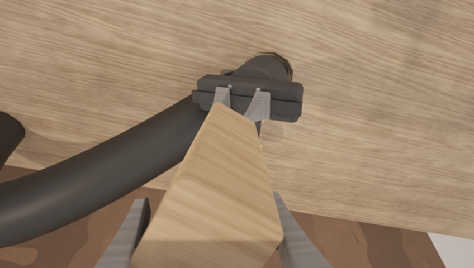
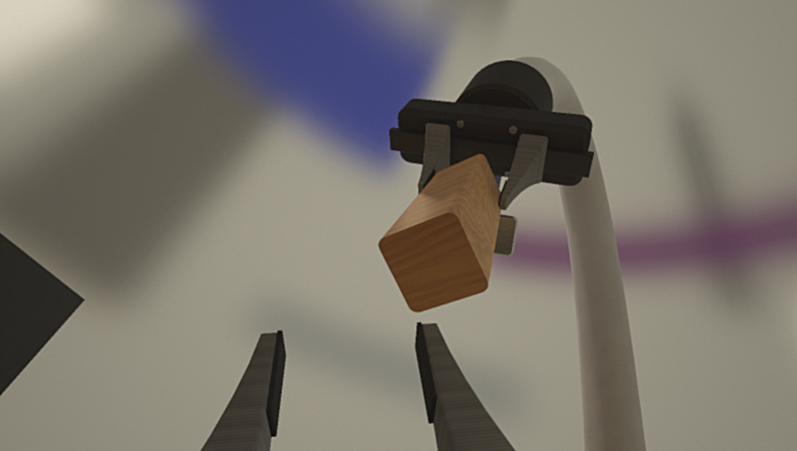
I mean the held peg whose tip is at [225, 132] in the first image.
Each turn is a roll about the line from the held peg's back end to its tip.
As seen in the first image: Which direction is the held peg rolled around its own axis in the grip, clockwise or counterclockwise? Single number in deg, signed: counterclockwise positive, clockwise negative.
-30

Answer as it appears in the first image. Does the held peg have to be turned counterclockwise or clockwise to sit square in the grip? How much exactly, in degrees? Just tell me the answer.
counterclockwise, 30°

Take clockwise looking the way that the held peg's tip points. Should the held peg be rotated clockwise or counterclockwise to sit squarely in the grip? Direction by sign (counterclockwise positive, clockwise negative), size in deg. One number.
30
